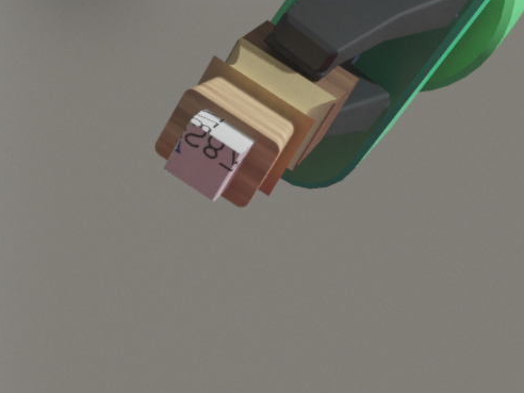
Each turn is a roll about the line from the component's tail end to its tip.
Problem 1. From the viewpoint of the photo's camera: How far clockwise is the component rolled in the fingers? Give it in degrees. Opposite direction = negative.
-5
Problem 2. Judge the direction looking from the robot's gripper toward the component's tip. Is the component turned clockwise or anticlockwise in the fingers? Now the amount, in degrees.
Clockwise, 5 deg
